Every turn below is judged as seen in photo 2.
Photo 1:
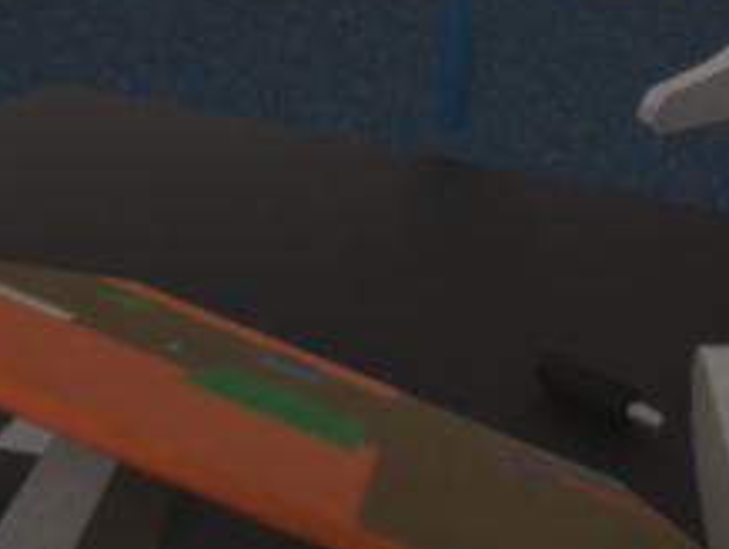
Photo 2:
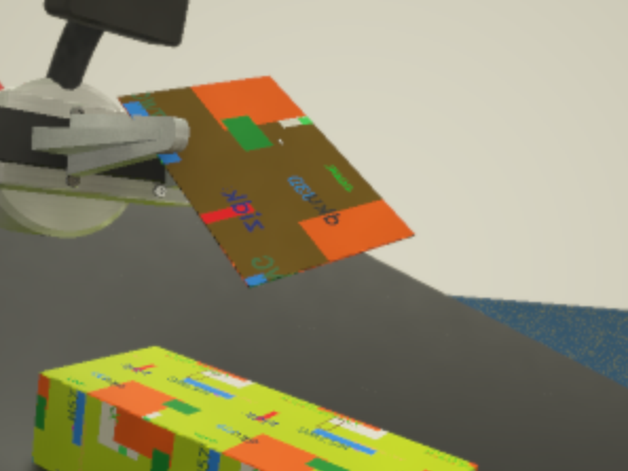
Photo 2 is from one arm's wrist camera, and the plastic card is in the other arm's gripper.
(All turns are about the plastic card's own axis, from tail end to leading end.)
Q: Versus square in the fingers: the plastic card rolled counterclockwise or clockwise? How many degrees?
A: 20° counterclockwise
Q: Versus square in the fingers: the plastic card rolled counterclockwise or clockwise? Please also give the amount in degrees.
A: 20° counterclockwise
